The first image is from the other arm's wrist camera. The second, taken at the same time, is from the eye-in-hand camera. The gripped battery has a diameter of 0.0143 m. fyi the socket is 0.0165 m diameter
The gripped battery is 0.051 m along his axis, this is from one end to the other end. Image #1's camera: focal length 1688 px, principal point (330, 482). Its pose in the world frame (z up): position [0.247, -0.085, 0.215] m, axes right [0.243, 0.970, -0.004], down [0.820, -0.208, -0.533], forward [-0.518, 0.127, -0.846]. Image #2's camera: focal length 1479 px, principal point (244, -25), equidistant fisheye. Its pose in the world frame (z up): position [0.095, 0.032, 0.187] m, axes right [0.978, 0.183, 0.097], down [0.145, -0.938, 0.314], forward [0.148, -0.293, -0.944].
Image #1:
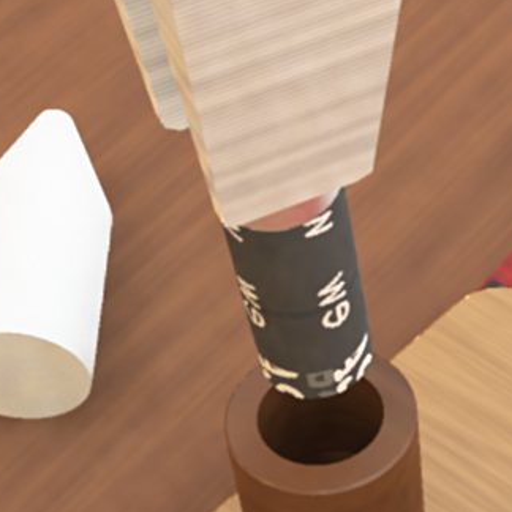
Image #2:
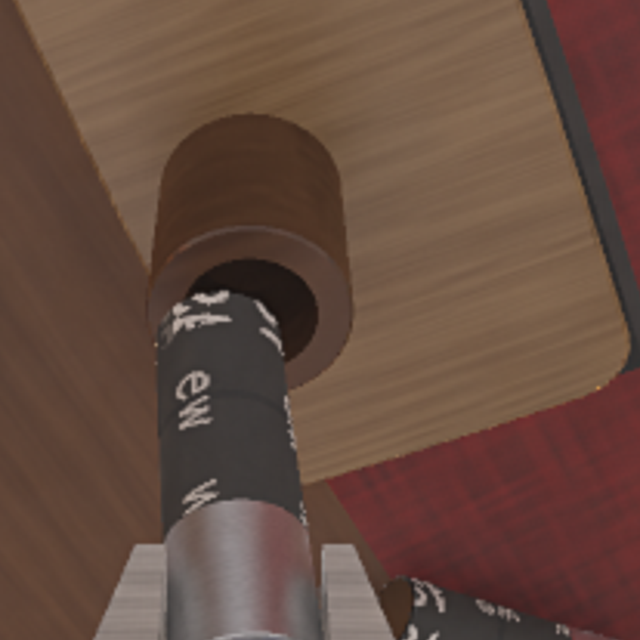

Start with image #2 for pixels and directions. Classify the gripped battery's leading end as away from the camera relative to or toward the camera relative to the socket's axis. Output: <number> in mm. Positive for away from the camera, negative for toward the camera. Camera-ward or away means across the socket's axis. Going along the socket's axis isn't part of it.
-1.7
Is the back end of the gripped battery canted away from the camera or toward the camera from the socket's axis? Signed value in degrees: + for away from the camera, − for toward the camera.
4
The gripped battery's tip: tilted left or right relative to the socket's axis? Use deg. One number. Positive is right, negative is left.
-5
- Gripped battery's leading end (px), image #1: (316, 352)
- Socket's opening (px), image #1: (320, 414)
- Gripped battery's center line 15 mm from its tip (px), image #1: (299, 280)
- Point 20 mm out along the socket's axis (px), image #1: (305, 309)
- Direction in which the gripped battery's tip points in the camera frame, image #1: [0.12, 0.51, 0.85]
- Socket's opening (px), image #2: (249, 316)
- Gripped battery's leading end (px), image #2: (217, 339)
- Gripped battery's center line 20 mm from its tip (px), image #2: (228, 458)
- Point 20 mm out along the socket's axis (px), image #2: (248, 418)
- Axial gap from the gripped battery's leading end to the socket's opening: 7.4 mm
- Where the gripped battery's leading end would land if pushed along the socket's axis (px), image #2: (219, 303)
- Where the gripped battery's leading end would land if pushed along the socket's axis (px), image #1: (321, 390)
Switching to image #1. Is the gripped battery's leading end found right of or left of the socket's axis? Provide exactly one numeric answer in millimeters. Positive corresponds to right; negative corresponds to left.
0.6
